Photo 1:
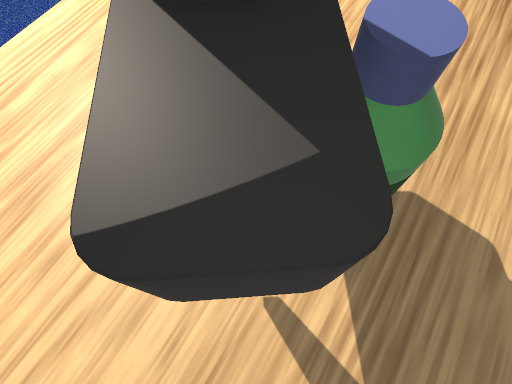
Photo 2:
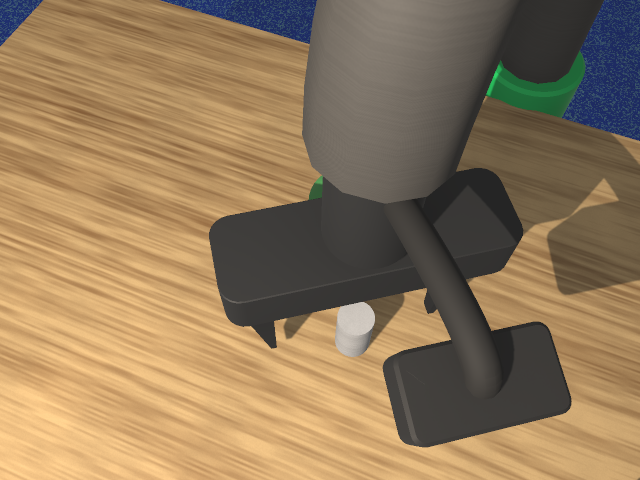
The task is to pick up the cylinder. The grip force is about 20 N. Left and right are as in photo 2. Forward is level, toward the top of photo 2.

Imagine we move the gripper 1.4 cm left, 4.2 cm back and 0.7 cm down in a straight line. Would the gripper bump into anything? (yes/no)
no
